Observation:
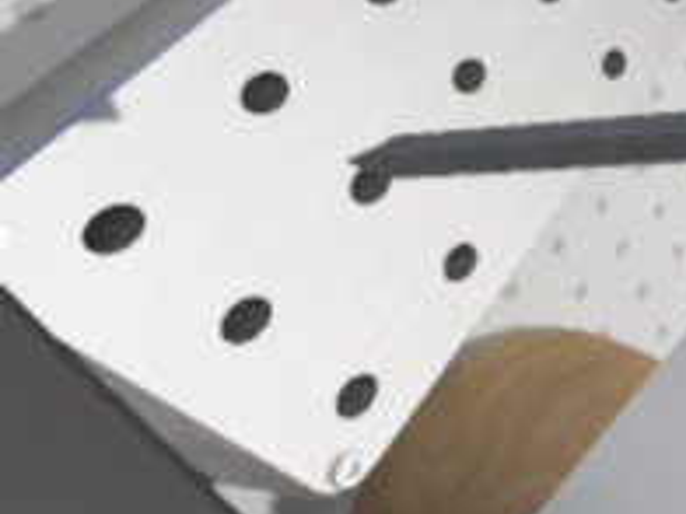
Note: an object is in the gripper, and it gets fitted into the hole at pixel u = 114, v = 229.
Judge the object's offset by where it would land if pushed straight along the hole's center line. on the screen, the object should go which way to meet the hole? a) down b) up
a
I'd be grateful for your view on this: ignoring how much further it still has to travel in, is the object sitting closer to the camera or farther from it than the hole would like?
farther
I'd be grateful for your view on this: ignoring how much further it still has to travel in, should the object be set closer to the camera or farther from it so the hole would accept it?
closer
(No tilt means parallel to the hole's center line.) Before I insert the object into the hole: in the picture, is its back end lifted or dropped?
Lifted
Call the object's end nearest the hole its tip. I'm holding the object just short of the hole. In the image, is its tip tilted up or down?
Down
